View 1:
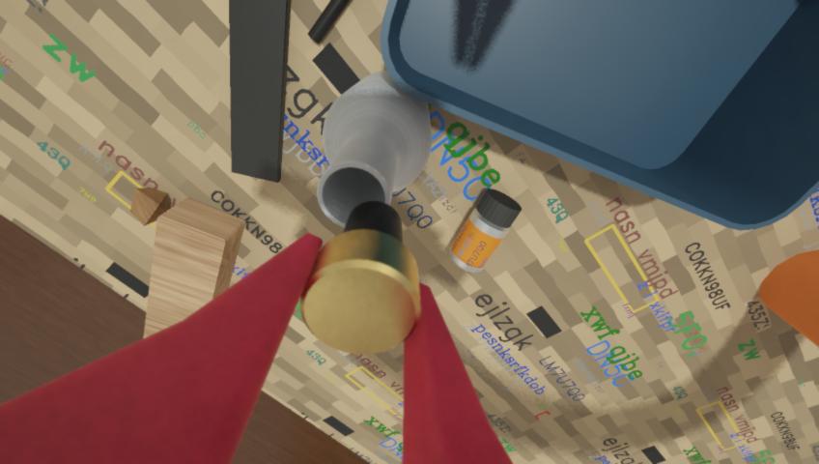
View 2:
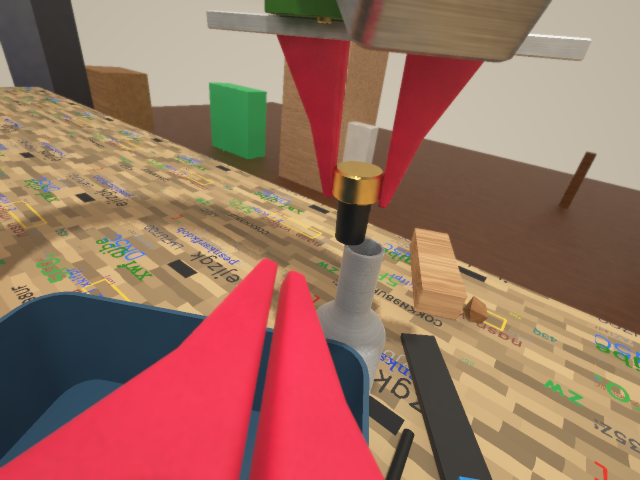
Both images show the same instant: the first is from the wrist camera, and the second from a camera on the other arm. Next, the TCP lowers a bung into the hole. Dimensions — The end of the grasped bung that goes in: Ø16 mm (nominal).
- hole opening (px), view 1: [353, 197]
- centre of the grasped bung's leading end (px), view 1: [374, 226]
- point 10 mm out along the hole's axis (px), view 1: [346, 214]
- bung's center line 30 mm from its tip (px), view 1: [363, 293]
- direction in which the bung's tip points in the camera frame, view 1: [-0.01, -0.46, 0.89]
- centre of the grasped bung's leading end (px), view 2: [349, 237]
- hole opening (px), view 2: [364, 246]
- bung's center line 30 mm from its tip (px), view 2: [357, 181]
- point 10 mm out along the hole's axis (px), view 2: [368, 228]
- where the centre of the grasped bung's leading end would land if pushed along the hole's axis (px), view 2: [349, 238]
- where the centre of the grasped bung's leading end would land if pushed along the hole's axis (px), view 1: [374, 225]

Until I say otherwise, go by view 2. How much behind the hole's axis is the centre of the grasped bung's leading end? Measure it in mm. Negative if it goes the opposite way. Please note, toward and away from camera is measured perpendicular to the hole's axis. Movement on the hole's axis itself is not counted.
5.3

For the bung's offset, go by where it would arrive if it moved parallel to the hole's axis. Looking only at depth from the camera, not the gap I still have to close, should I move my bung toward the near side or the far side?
Toward the near side.

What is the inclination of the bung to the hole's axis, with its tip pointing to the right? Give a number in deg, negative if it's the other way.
2

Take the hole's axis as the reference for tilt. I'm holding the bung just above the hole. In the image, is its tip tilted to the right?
Yes

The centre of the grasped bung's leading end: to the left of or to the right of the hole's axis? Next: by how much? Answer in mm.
left, 8.1 mm

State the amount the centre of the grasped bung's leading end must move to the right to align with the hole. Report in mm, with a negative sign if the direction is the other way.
8.1

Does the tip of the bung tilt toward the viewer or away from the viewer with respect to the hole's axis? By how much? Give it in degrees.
away, 2°

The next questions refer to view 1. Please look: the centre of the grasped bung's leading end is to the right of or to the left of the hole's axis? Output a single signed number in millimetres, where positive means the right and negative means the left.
7.7

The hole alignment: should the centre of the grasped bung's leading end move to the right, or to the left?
left

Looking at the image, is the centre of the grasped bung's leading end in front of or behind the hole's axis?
behind

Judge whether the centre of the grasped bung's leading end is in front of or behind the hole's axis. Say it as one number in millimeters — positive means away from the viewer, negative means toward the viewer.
5.9
